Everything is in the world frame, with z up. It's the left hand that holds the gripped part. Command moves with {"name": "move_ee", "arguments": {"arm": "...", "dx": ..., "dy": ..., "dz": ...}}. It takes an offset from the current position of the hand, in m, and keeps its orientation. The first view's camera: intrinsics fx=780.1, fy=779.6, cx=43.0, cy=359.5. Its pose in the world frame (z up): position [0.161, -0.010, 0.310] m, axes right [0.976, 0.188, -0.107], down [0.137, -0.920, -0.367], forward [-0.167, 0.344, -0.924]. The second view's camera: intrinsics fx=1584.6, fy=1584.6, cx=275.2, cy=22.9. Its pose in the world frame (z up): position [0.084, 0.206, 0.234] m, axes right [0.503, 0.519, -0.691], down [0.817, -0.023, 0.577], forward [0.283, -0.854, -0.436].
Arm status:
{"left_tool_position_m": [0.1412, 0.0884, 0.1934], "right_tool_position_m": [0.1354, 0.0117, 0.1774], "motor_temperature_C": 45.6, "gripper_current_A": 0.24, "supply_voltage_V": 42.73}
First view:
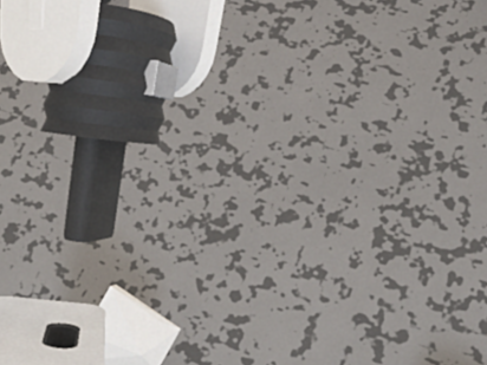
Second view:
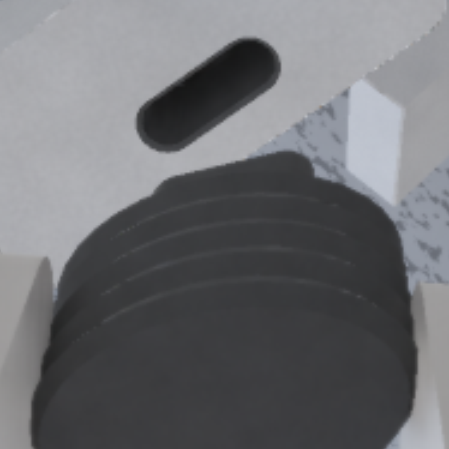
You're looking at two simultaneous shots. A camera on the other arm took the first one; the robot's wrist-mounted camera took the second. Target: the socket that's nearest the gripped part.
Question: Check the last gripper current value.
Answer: 0.24 A
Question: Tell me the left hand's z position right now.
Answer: 0.1934 m
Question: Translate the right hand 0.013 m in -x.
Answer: {"name": "move_ee", "arguments": {"arm": "right", "dx": -0.0130, "dy": 0.0000, "dz": 0.0000}}
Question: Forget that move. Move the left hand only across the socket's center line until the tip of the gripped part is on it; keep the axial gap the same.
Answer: {"name": "move_ee", "arguments": {"arm": "left", "dx": -0.0032, "dy": -0.0016, "dz": 0.0020}}
